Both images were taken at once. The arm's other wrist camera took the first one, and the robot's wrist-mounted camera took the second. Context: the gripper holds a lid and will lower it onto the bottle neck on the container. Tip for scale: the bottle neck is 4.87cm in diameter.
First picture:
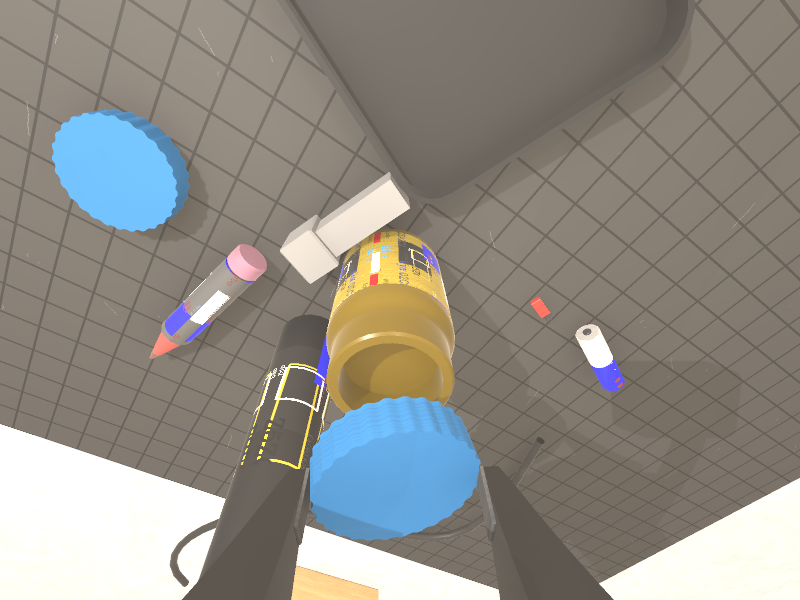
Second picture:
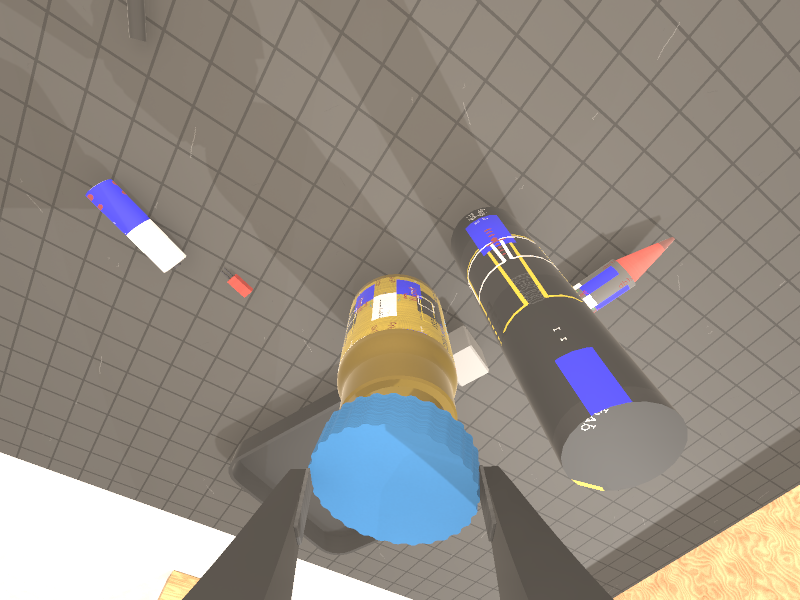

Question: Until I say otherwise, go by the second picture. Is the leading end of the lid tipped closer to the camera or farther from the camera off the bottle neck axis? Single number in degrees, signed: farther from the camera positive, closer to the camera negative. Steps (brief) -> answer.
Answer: If it were straight, the lid would be seen about 49° from end-on
It's seen about 49° from end-on
Its tail end leans 49 - 49 = 0°
So: 0
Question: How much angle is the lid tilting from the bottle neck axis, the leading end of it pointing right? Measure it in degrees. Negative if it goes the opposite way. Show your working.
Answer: Leading end at (398, 455)
10 mm back along its center line: (393, 480)
If it were straight, that would be at (398, 481)
The difference has a component of 5.8 px left
At about 3.15 px/mm, that's 5.8 / 3.15 = 1.8 mm
Its tail end leans asin(1.8 / 10) = 10° that way, so its leading end points right
So: 10
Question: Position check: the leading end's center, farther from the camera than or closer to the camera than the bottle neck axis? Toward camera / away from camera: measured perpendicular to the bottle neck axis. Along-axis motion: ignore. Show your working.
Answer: The second picture: leading end at (398, 455), bottle neck at (398, 425)
The first picture: leading end at (391, 454), bottle neck at (390, 385)
Let g be the gap along the axis, d the offset away from the second picture's camera, and s the offset to the right in the second picture
s ≈ 0.0 mm
In the second picture it looks 9.9 mm out along the axis: 0.7 g + 0.71 d = 9.9
In the first picture it looks 23.1 mm out along the axis: 0.69 g - 0.73 d + 0.02 s = 23.1
Solving: g = 23.6 mm, d = -9.3 mm
So: Closer
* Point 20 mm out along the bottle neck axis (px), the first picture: (390, 427)
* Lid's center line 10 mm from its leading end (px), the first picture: (396, 481)
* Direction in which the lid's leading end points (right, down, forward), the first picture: [-0.20, -0.51, 0.83]
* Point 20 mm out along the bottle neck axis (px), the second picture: (398, 466)
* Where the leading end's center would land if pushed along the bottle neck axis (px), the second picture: (397, 407)
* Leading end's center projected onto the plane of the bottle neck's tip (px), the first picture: (391, 403)
